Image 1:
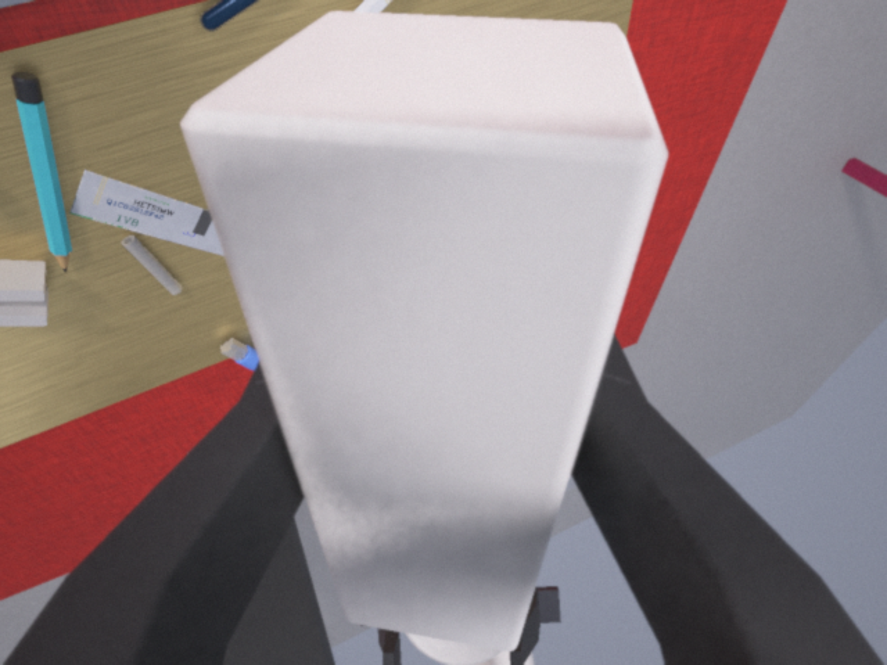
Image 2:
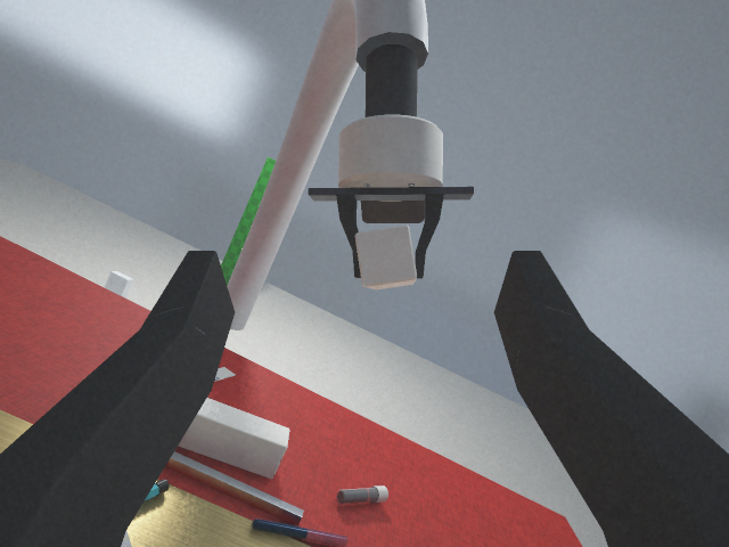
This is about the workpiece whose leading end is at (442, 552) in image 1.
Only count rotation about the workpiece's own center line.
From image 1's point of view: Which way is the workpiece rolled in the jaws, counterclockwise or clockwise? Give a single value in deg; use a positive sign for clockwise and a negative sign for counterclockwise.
+9
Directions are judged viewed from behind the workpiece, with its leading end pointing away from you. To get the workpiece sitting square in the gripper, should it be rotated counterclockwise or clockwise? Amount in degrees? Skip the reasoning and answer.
counterclockwise, 9°
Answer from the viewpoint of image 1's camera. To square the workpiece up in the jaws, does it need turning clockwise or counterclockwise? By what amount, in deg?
counterclockwise, 9°
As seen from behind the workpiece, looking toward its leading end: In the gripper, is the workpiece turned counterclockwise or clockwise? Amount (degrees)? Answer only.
clockwise, 9°
